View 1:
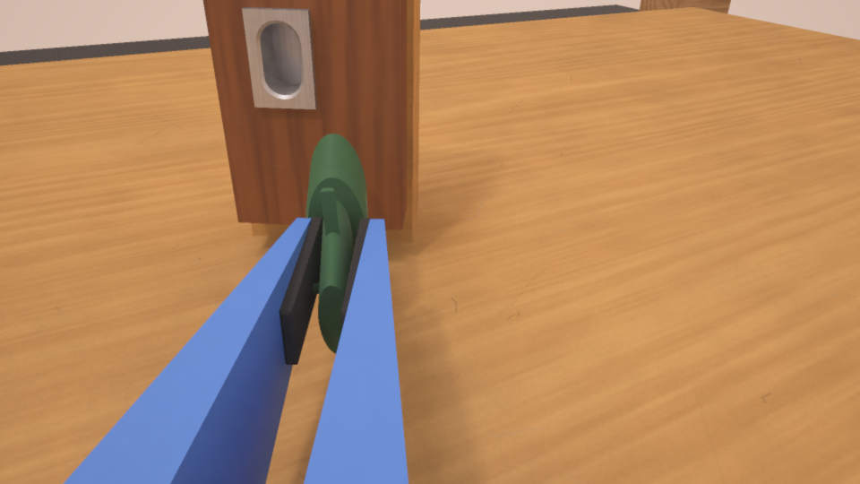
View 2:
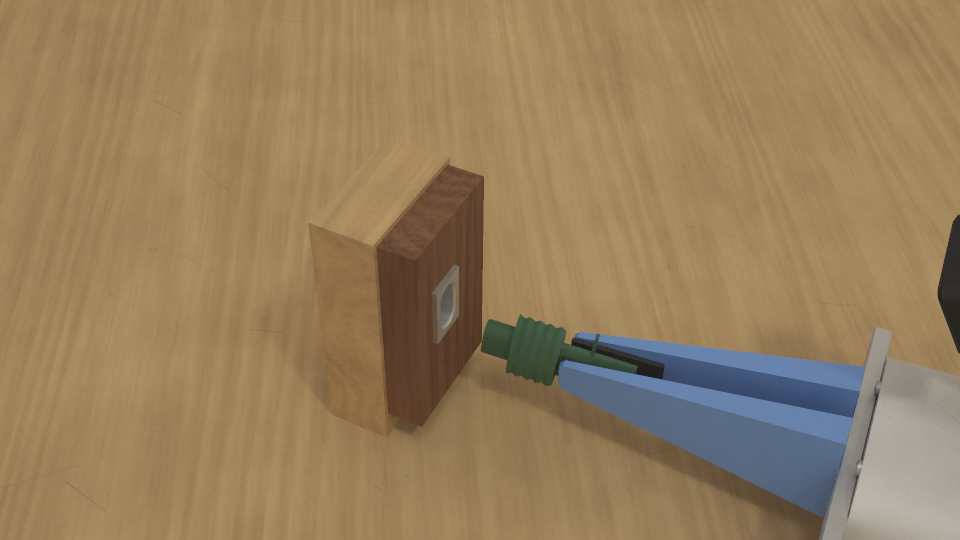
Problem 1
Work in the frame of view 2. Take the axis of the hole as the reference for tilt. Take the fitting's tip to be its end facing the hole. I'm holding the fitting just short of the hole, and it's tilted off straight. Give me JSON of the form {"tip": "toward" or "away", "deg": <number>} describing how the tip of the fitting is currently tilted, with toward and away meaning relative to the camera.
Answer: {"tip": "toward", "deg": 11}

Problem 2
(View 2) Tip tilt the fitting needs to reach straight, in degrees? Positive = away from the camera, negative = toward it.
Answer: +11°

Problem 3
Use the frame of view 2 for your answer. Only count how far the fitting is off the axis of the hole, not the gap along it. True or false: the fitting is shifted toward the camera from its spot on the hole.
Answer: False

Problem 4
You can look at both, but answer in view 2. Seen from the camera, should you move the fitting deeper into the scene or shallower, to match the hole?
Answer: Shallower

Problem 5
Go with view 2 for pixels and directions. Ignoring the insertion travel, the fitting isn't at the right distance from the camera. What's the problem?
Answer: It's too far from the camera.

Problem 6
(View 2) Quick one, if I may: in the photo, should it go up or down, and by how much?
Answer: Up, 4.9 mm

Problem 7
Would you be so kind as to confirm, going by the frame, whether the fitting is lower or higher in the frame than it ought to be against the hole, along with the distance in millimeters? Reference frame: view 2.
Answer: Lower, 4.9 mm

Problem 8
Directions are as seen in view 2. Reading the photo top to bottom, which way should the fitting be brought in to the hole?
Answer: Toward the top

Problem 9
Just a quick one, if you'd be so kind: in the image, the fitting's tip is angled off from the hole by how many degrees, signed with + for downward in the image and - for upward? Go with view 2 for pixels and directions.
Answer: +3°
